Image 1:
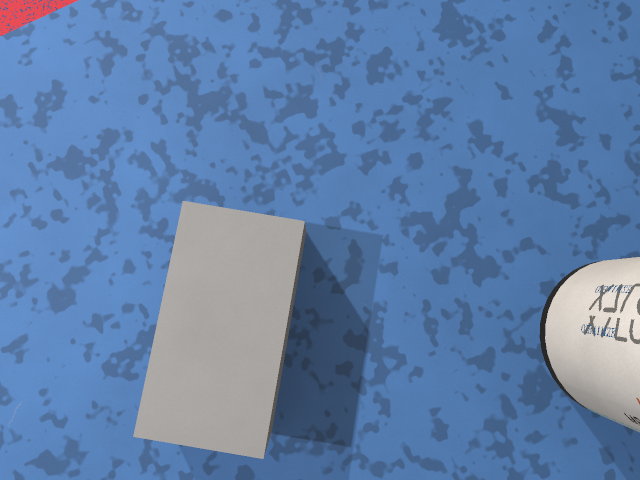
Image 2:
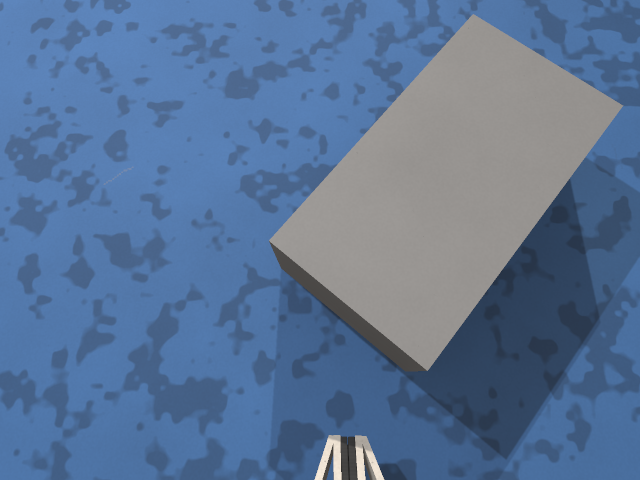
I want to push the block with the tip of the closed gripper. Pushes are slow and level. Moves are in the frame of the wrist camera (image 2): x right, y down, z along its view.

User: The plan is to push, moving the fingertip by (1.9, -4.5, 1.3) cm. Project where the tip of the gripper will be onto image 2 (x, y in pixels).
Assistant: (408, 274)

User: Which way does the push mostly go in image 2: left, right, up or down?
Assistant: up

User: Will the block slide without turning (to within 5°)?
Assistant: Yes

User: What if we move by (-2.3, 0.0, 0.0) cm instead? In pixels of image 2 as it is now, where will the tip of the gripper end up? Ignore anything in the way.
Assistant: (265, 441)
